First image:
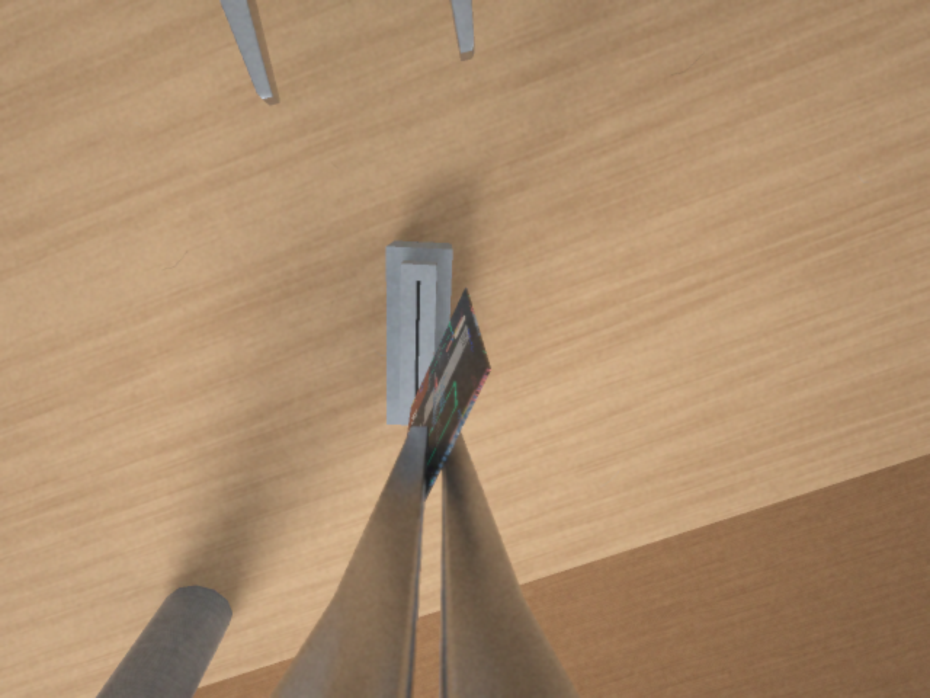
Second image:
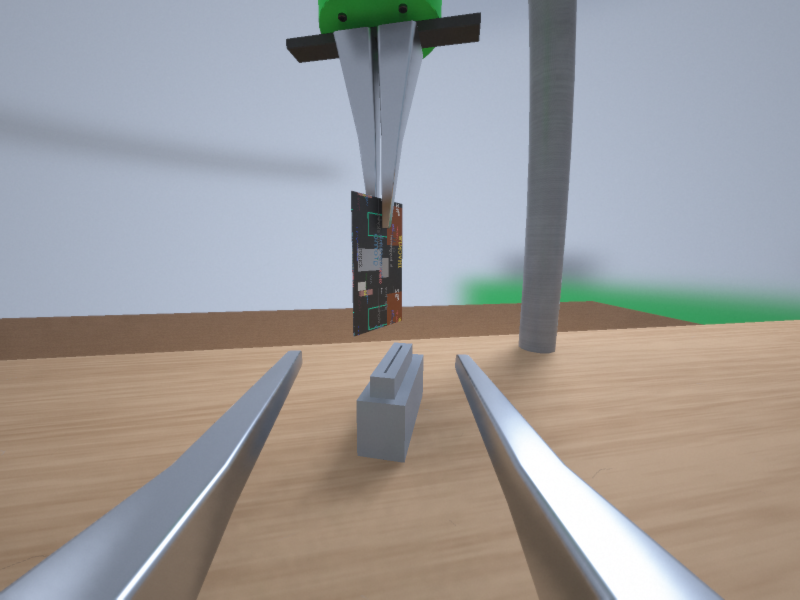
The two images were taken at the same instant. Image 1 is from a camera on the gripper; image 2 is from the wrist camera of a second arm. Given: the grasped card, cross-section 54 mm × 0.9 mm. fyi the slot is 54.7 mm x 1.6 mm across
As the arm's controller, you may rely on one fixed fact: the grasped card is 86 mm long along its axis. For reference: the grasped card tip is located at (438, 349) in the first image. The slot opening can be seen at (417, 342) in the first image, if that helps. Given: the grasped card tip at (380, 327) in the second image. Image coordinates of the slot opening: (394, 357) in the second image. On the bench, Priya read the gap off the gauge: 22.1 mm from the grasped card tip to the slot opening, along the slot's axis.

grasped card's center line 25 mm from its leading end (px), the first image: (437, 372)
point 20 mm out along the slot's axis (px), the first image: (414, 356)
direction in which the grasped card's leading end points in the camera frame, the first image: [-0.05, -0.32, 0.95]
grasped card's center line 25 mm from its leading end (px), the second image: (379, 291)
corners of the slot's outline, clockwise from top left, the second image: (400, 345), (402, 346), (386, 372), (383, 372)
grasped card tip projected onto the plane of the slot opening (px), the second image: (380, 358)
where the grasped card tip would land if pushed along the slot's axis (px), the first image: (438, 334)
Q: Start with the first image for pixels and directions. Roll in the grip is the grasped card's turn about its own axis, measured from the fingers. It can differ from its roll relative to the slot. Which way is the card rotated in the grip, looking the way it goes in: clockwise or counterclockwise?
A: clockwise
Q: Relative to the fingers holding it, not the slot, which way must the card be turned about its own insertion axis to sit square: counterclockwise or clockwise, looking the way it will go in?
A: Counterclockwise
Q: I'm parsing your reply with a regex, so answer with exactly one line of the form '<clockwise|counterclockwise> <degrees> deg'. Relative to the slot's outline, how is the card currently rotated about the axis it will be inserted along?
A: clockwise 21 deg
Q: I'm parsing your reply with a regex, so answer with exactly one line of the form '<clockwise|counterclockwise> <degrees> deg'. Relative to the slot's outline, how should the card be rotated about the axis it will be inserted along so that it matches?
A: counterclockwise 21 deg
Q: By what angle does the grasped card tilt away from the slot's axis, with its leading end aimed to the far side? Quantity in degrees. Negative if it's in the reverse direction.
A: -1
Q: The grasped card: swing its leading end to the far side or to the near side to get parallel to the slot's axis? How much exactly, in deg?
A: 1° to the far side
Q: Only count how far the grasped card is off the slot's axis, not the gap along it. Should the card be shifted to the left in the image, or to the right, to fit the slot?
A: It should be shifted to the left.
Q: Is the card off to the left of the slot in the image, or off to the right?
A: It's off to the right.
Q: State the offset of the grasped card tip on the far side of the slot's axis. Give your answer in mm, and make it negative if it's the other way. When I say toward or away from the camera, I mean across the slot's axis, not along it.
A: -4.7
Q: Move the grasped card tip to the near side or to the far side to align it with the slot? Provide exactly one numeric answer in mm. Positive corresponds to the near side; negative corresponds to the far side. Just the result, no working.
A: -4.7
